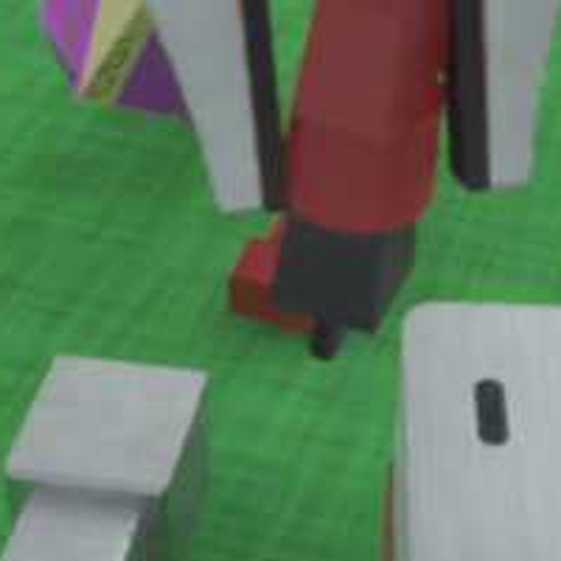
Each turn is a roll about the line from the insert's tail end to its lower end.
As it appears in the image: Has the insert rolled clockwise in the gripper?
Yes
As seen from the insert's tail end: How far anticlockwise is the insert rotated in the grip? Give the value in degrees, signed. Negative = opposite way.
-28
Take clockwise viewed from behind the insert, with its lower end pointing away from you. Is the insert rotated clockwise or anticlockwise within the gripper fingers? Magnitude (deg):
28° clockwise
